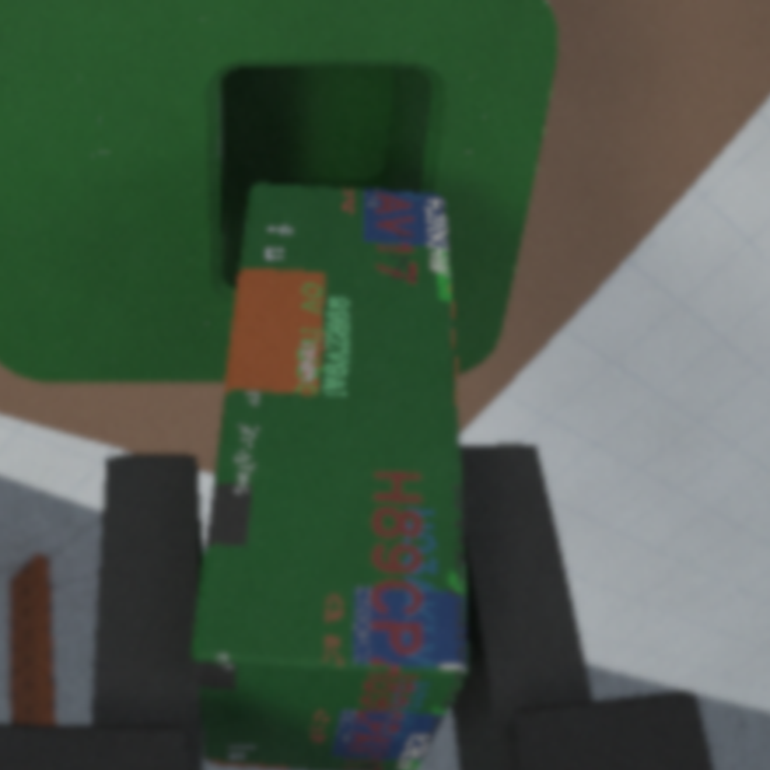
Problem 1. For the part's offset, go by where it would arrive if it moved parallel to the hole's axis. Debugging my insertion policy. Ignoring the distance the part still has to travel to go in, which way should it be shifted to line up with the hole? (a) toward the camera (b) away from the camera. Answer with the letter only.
a
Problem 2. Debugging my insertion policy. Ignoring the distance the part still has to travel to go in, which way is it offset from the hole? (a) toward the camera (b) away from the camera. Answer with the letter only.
b
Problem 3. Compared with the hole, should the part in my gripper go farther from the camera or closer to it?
It should go closer to the camera.
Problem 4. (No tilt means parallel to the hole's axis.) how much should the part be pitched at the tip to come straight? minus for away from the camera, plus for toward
-6°
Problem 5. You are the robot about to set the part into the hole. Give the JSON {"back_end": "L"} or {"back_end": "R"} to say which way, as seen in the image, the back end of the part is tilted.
{"back_end": "L"}
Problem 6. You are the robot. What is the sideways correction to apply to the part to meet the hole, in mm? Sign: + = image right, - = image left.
-1.1 mm
